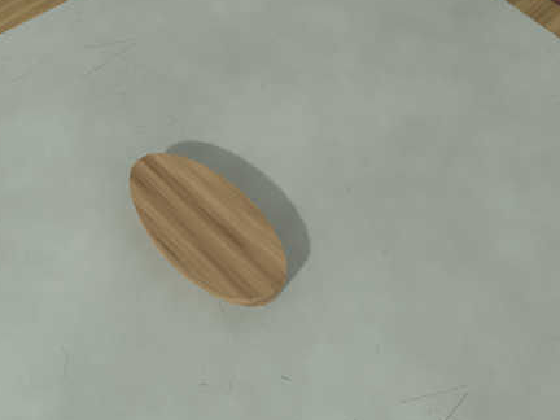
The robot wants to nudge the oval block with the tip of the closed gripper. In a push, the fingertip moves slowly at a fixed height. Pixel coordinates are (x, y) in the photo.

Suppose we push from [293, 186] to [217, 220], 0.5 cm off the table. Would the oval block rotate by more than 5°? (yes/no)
no
